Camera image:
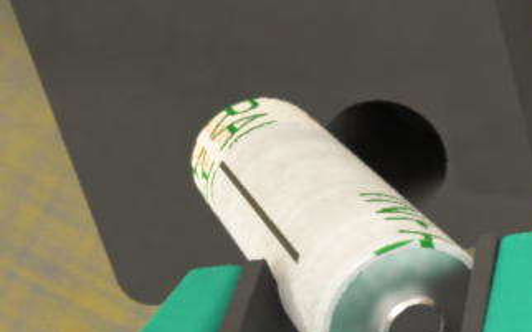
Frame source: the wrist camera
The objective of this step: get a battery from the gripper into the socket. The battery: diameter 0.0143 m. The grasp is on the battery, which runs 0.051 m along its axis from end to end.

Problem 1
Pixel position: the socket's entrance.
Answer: [383, 160]
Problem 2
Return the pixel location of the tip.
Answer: [259, 157]
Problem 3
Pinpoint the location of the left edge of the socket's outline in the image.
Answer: [318, 161]
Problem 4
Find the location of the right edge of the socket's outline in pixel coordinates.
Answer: [447, 158]
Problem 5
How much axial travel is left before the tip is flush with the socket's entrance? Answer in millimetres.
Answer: 10.4 mm
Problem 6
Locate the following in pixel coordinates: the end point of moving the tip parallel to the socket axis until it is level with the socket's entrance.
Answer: [288, 129]
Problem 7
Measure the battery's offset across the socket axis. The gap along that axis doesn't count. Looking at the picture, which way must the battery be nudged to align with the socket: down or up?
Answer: Down
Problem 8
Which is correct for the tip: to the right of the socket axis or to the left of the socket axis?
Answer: left
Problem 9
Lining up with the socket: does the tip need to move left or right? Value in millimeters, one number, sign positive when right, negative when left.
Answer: 11.0
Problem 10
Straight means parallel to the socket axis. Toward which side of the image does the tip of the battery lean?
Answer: Left
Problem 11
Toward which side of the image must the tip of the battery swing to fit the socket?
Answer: Right
